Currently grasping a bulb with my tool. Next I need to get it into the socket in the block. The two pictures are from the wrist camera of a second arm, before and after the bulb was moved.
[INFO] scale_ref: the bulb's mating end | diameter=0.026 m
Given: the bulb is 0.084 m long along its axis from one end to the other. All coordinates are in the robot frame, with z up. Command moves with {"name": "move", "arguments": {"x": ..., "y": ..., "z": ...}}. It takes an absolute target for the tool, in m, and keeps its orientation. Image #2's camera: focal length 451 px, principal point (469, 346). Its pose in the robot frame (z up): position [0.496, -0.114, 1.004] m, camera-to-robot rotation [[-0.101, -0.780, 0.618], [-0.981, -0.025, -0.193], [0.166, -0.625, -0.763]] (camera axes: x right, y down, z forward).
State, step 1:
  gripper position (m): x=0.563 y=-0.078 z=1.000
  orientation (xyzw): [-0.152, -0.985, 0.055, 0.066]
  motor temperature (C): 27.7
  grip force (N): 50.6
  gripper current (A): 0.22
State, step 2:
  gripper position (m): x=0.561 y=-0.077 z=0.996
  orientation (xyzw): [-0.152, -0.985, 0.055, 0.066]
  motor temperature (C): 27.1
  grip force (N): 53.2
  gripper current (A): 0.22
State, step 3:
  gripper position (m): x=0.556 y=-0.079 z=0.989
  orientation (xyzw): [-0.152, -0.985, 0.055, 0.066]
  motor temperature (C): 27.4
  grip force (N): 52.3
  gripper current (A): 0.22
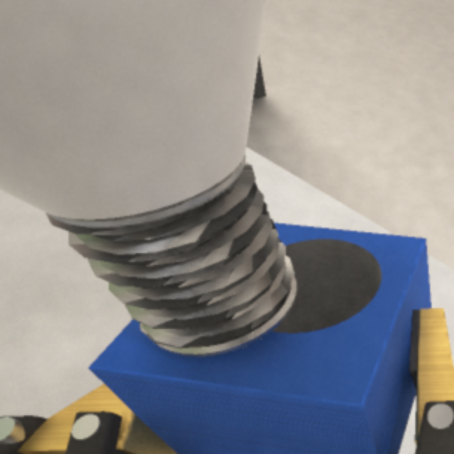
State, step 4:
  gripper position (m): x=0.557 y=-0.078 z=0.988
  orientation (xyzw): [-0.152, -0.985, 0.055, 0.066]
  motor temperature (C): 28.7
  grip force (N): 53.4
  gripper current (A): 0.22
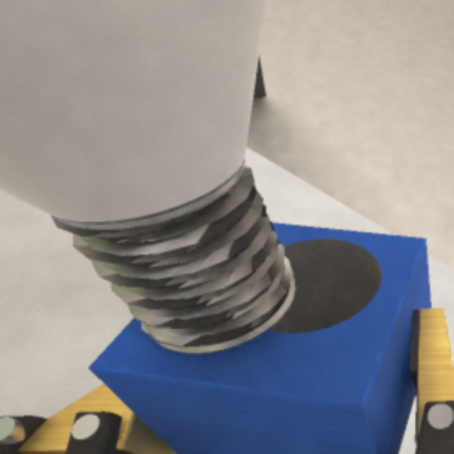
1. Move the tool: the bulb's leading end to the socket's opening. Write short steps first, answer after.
Now at x=0.557 y=-0.078 z=0.988
Move by x=0.006 y=-0.014 z=0.001
x: 0.557 + 0.006 = 0.563
y: -0.078 - 0.014 = -0.092
z: 0.988 + 0.001 = 0.989
Answer: {"name": "move", "arguments": {"x": 0.563, "y": -0.092, "z": 0.989}}

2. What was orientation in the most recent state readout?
[-0.152, -0.985, 0.055, 0.066]

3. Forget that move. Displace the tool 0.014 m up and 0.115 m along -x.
{"name": "move", "arguments": {"x": 0.442, "y": -0.078, "z": 1.002}}
